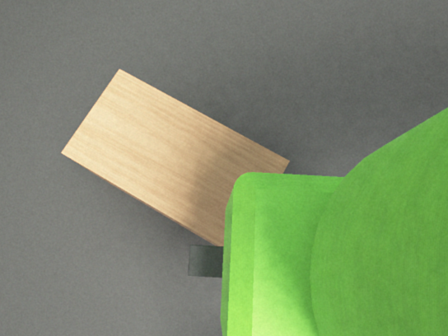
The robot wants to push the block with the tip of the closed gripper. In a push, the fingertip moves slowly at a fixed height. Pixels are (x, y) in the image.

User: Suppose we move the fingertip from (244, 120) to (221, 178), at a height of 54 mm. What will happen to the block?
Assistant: It slides, and turns clockwise by about 30° (seen from above).
